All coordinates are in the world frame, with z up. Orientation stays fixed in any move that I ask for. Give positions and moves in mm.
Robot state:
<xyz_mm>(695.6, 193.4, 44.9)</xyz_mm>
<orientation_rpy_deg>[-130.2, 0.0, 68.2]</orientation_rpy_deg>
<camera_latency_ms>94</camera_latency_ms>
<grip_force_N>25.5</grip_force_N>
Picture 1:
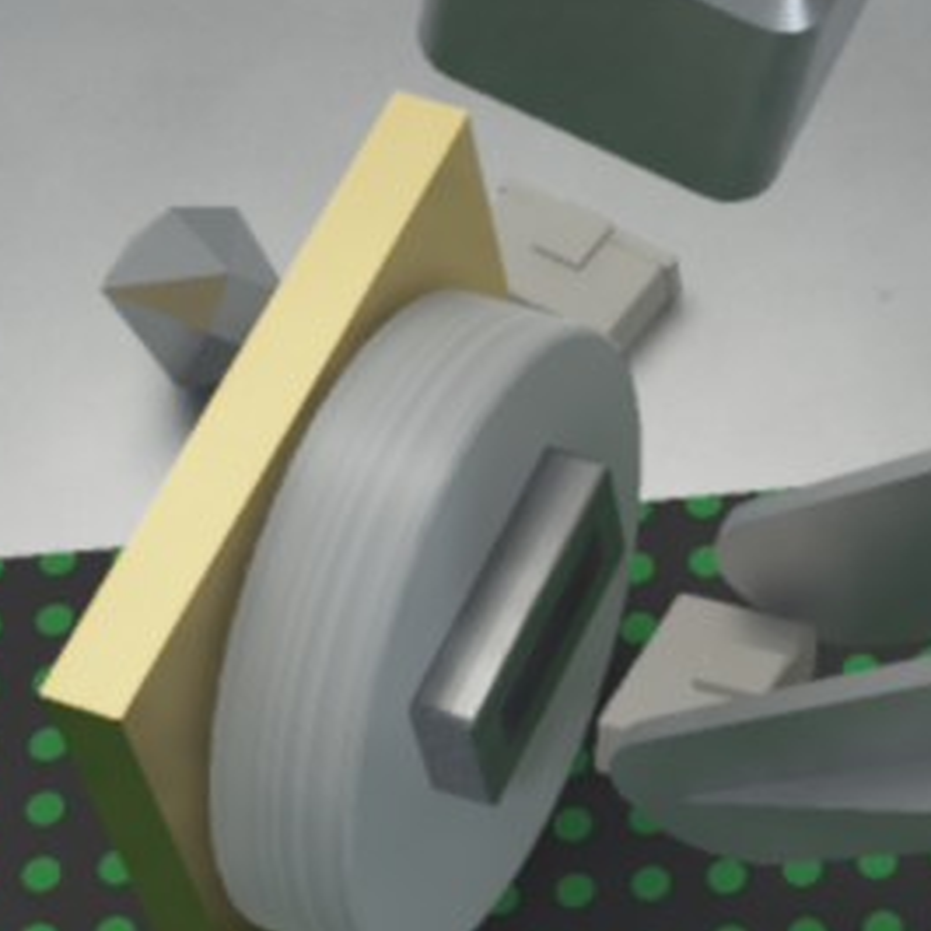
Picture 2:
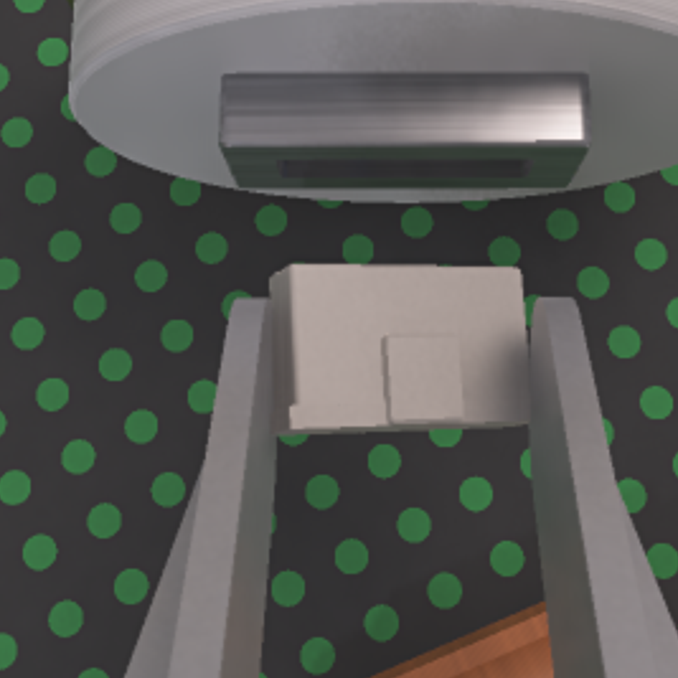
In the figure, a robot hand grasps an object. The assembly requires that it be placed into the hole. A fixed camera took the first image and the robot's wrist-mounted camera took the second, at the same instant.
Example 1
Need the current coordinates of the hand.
(695.6, 193.4, 44.9)
